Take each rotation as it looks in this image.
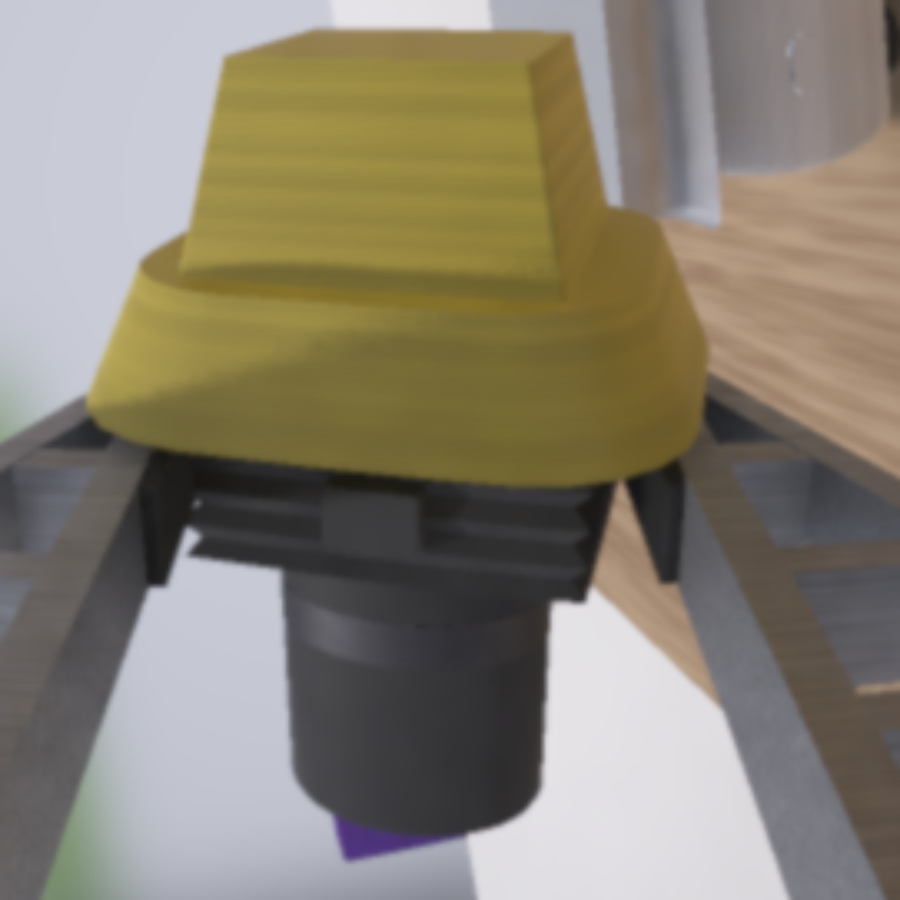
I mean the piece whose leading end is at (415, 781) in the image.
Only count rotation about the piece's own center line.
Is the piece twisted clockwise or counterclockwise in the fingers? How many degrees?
Clockwise, 15°
